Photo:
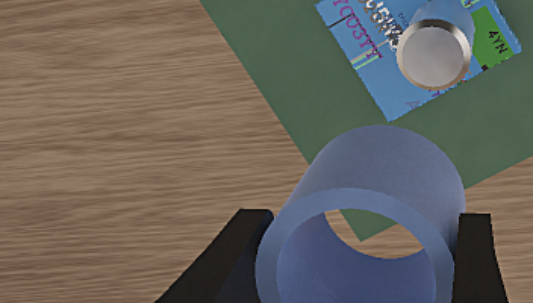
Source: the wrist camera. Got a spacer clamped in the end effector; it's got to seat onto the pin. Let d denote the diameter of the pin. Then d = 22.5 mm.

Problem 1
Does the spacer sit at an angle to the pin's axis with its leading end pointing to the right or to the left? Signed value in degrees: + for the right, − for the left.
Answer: 0

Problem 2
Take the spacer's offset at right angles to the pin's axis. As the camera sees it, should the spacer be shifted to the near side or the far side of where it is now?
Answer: the near side

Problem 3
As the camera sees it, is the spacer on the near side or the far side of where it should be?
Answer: the far side

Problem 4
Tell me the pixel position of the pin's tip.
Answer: (432, 57)

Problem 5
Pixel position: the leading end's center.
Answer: (384, 200)

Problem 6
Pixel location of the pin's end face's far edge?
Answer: (422, 84)

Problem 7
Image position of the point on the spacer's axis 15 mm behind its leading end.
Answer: (365, 254)

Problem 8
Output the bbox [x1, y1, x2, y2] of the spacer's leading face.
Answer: [304, 124, 465, 273]

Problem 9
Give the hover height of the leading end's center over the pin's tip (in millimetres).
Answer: 68

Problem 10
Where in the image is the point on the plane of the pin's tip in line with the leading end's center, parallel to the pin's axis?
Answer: (428, 74)

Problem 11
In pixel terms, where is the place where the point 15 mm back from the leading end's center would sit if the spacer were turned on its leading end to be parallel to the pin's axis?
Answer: (365, 255)
